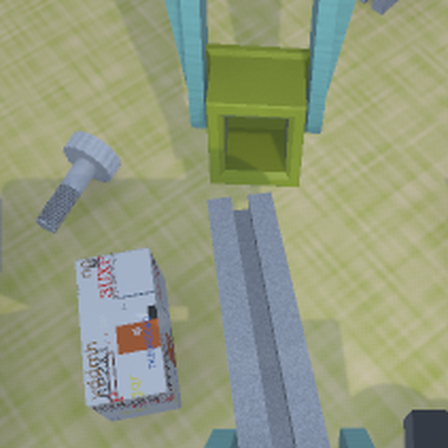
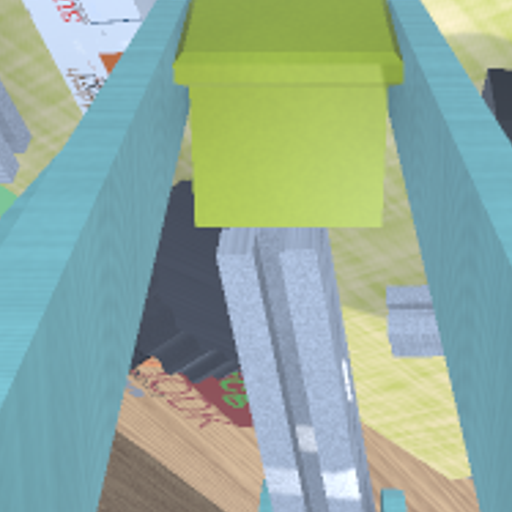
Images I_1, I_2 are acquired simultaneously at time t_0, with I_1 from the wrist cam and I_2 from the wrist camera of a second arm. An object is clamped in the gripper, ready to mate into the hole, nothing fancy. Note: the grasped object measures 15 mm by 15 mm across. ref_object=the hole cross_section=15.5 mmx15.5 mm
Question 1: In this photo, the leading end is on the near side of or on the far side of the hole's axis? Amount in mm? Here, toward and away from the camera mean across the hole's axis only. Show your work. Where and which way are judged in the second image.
The second image: leading end at [270, 215], hole at [288, 166]
The first image: leading end at [241, 220], hole at [255, 148]
Let g be the gap along the axis, d the offset away from the second image's camera, and s the offset to the right in the second image
s ≈ -2.7 mm
In the second image it looks 7.2 mm out along the axis: 0.78 g - 0.63 d - 0.01 s = 7.2
In the first image it looks 16.7 mm out along the axis: 0.59 g + 0.81 d = 16.7
Solving: g = 16.3 mm, d = 8.8 mm
Answer: 8.8 mm to the far side

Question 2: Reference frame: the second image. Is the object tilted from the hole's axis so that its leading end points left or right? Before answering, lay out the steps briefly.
Leading end at [270, 215]
50 mm back along its center line: [316, 450]
If it were straight, that would be at [272, 447]
The difference has a component of 43.9 px right
At about 5.68 px/mm, that's 43.9 / 5.68 = 7.7 mm
Its back end leans asin(7.7 / 50) = 9° that way, so its leading end points left
Answer: Left

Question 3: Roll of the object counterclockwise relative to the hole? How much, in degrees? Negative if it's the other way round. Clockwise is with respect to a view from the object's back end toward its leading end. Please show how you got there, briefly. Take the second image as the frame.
Across its leading end, its midline runs from [223, 219] to [317, 212]
Matched to the hole, that would run from [223, 221] to [317, 209]
So it's rolled about 4° counterclockwise
Answer: 4

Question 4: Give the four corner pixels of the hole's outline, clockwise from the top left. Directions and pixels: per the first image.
[223, 119], [288, 122], [285, 175], [224, 173]

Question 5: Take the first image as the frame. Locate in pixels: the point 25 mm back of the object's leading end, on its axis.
[255, 297]

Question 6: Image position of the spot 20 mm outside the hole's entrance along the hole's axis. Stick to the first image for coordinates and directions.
[253, 202]

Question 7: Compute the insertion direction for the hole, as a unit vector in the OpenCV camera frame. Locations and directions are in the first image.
[-0.01, -0.80, 0.60]

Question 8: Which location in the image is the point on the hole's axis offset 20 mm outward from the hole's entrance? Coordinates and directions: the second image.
[288, 279]

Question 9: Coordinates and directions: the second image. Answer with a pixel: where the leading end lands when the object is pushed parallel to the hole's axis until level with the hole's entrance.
[269, 127]

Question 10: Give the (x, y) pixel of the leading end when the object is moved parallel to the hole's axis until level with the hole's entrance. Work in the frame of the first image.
[243, 177]

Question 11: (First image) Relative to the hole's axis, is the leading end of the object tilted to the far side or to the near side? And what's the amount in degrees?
1 deg to the far side

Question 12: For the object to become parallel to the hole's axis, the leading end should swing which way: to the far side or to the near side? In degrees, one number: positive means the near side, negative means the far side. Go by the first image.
1
